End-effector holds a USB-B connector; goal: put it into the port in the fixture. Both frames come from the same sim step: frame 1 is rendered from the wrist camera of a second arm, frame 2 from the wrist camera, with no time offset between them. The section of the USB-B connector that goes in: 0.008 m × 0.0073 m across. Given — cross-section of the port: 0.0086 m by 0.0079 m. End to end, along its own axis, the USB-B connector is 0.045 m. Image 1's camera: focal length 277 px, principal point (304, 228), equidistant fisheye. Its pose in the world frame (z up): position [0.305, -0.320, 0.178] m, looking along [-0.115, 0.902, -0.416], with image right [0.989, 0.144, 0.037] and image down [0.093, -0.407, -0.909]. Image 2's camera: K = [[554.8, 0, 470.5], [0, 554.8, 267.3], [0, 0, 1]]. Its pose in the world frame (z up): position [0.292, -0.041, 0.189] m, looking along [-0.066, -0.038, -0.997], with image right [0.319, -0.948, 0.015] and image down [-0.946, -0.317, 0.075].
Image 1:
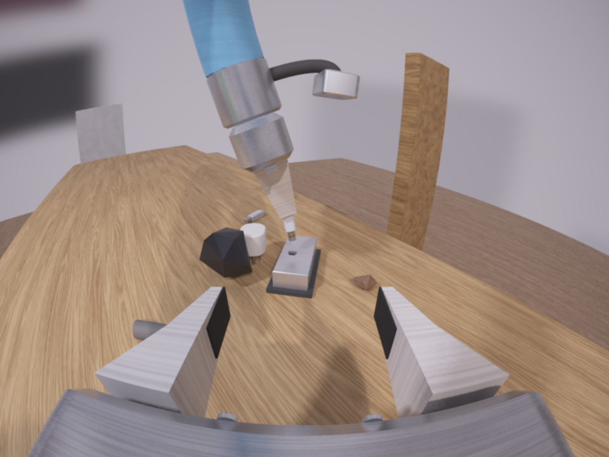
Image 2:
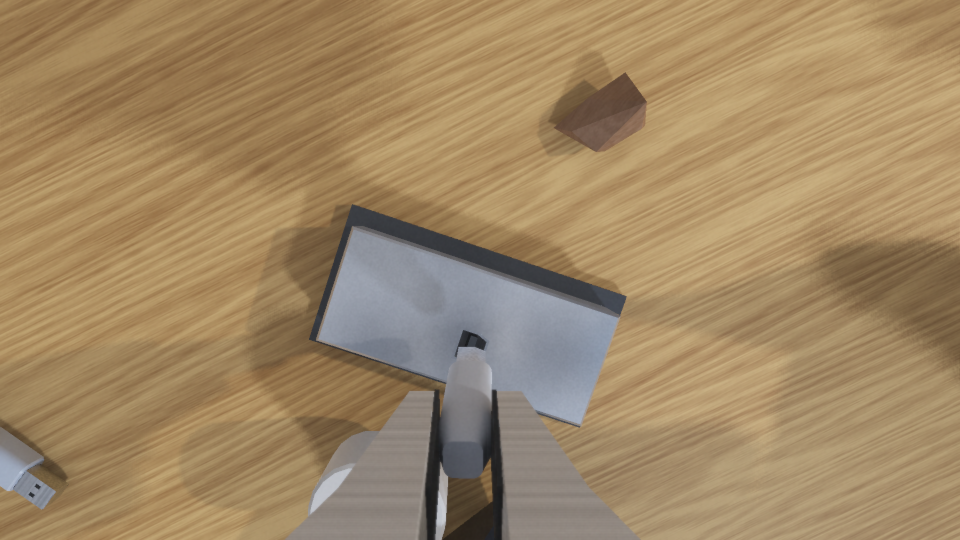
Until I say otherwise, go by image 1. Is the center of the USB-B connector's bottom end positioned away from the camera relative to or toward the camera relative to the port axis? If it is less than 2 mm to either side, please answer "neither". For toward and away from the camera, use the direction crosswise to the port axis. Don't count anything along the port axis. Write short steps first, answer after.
Image 1: tip at (292, 239), port at (292, 253)
Image 2: tip at (472, 360), port at (471, 347)
Let g be the gap along the axis, d the offset away from image 1's camera, and s the offset to the right in image 1
s ≈ 0.1 mm
In image 1 it looks 14.6 mm out along the axis: 0.87 g + 0.5 d = 14.6
In image 2 it looks 0.1 mm across the axis (right is positive): -0.98 d + 0.22 s = 0.1
Solving: g = 16.8 mm, d = -0.1 mm
So: neither
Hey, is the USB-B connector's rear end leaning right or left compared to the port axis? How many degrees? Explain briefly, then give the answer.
Tip at (292, 239)
20 mm back along its center line: (289, 223)
If it were straight, that would be at (293, 222)
The difference has a component of 3.8 px left
At about 0.94 px/mm, that's 3.8 / 0.94 = 4.0 mm
Its rear end leans asin(4.0 / 20) = 12° that way, so its tip points right
So: Left, 12°
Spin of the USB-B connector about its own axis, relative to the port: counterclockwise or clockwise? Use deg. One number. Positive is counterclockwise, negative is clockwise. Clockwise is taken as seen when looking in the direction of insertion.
19
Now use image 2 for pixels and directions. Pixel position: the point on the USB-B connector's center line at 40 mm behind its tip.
(464, 444)
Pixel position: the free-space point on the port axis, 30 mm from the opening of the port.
(472, 373)
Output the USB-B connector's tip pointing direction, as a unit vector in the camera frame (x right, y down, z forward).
[0.04, -0.27, 0.96]
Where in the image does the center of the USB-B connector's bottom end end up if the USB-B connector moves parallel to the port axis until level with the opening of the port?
(471, 346)
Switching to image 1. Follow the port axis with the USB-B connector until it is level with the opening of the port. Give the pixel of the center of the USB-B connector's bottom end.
(292, 253)
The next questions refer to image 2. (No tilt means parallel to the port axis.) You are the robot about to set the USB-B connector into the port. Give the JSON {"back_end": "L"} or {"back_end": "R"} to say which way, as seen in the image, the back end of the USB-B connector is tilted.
{"back_end": "L"}
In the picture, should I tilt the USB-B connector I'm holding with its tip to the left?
Yes
